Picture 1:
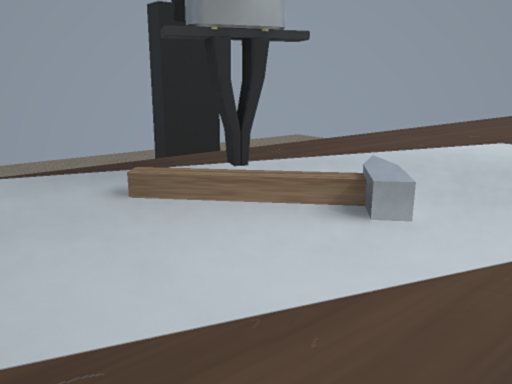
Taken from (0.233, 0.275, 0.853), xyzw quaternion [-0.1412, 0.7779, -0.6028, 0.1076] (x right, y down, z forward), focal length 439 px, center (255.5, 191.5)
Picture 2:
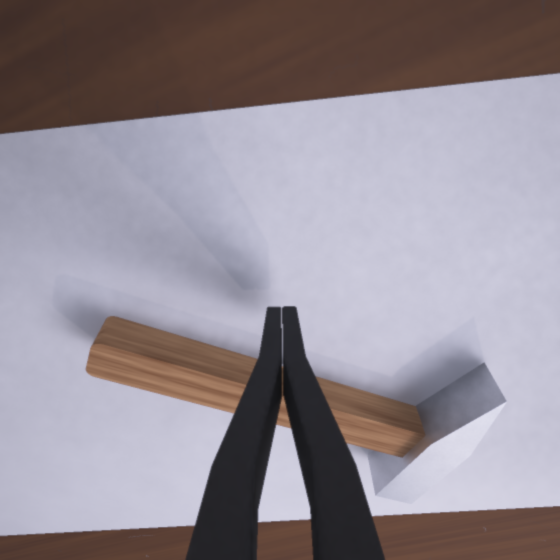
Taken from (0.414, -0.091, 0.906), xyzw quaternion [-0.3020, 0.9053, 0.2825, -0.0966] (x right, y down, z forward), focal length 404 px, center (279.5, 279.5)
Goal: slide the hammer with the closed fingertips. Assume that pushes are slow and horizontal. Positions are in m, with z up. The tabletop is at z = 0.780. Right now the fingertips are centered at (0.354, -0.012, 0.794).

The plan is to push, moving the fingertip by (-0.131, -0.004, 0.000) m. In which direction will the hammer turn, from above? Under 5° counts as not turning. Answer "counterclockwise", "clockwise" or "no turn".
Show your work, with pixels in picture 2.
The push goes from (282, 328) to (506, 447).
In picture 2, it goes mostly right.
The center of mass is at (410, 440). Projected to the push's height, it's at (412, 446).
The push's line passes above the center of mass.
Pushing right, above the center of mass, turns it clockwise.
Answer: clockwise

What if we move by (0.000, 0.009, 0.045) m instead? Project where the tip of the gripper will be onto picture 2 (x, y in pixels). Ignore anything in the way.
(264, 452)
